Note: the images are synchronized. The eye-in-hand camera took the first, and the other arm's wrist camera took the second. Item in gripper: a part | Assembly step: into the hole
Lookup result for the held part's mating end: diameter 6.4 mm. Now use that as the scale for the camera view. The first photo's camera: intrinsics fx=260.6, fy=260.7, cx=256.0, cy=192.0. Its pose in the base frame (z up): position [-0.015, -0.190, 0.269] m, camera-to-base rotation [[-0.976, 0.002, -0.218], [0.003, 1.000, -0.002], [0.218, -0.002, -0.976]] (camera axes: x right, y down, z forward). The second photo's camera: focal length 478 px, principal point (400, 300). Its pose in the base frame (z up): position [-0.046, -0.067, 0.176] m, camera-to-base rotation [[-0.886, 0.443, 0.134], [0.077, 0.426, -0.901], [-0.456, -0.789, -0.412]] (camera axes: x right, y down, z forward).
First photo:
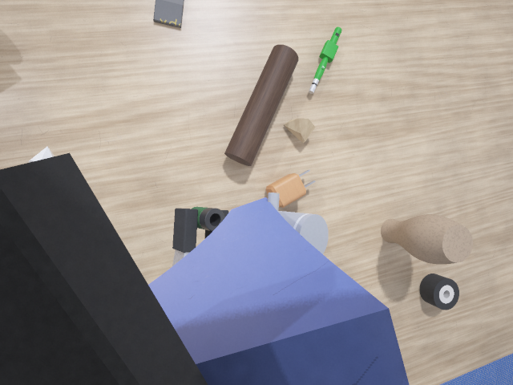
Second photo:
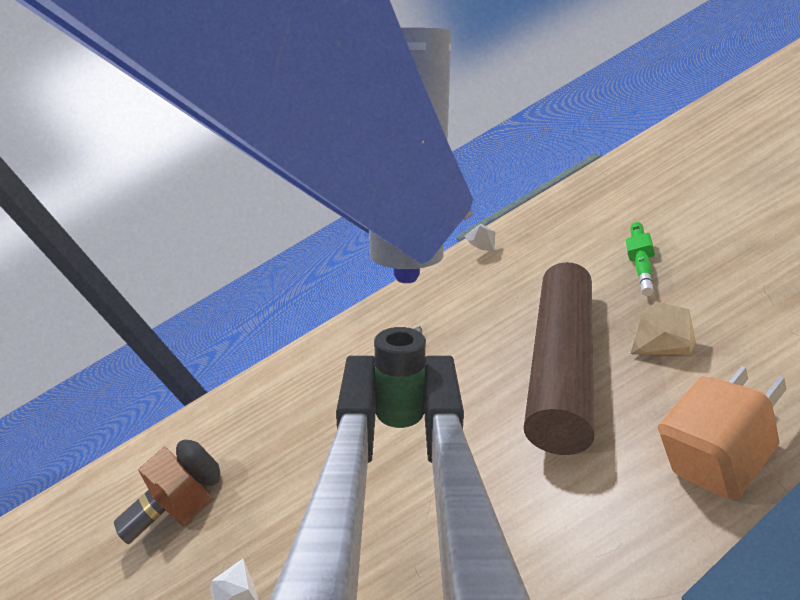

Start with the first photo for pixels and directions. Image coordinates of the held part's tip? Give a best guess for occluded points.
(234, 223)
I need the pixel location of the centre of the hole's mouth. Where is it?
(215, 219)
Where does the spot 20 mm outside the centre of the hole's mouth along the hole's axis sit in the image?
(235, 222)
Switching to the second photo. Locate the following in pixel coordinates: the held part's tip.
(406, 279)
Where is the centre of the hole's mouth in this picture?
(400, 338)
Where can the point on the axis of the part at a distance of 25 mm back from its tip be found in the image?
(406, 175)
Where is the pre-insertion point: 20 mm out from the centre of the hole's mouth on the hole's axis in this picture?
(400, 266)
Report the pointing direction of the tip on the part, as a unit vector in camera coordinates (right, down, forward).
[0.01, 0.90, 0.44]
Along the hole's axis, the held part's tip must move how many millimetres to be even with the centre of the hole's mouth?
17 mm
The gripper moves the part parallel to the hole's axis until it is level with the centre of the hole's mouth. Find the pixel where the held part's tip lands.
(406, 339)
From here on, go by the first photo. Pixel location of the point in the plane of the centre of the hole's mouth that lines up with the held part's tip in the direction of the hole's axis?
(217, 220)
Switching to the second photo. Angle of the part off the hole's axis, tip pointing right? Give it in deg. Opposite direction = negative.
0
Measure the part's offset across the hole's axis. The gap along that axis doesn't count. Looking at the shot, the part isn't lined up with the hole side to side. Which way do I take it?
Left
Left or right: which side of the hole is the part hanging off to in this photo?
right
